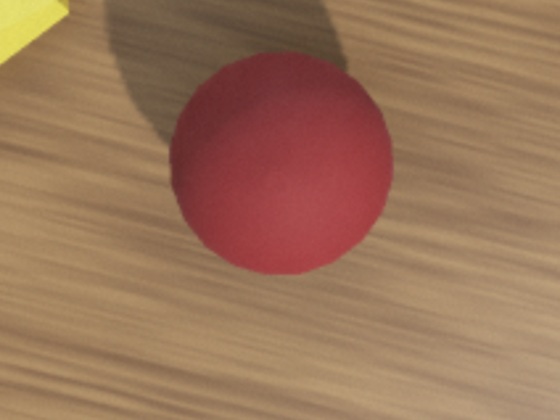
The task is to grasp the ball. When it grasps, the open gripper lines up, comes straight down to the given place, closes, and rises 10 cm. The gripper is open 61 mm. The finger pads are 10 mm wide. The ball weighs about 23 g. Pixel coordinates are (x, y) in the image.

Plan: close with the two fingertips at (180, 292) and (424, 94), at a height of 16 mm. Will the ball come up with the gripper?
Yes
